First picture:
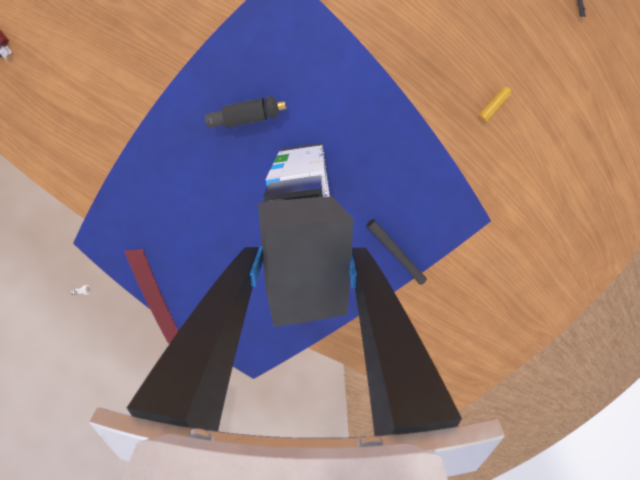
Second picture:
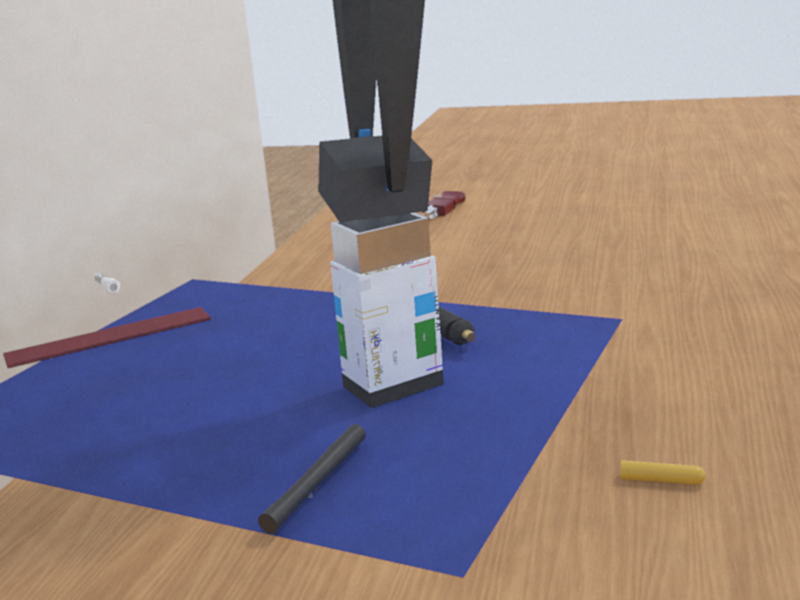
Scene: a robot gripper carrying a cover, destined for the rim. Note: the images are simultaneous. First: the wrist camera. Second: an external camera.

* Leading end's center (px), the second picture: [372, 201]

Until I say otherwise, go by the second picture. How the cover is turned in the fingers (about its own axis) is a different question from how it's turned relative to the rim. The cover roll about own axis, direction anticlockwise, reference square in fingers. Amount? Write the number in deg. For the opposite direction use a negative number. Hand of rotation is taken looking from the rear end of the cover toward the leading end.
0

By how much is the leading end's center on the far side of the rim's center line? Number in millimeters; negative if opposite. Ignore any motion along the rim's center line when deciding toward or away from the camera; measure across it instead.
-0.2
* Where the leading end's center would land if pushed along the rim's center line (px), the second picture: [374, 221]
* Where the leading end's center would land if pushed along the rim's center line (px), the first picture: [298, 235]
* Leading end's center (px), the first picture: [297, 245]
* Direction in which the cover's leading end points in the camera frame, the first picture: [-0.26, -0.43, 0.86]

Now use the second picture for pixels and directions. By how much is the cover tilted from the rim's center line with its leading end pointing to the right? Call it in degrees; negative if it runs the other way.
-7

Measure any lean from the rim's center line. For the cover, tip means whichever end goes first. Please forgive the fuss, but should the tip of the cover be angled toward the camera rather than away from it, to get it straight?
Yes

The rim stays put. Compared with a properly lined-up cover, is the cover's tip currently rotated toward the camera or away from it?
The tip is rotated 13° away from the camera.
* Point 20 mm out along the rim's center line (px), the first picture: [297, 249]
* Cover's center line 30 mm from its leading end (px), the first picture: [309, 274]
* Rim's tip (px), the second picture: [379, 220]
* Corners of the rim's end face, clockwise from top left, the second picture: [330, 223], [400, 207], [428, 217], [356, 234]

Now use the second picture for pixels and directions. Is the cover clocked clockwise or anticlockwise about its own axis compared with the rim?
Clockwise
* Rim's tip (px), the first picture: [299, 230]
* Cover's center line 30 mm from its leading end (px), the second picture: [375, 153]
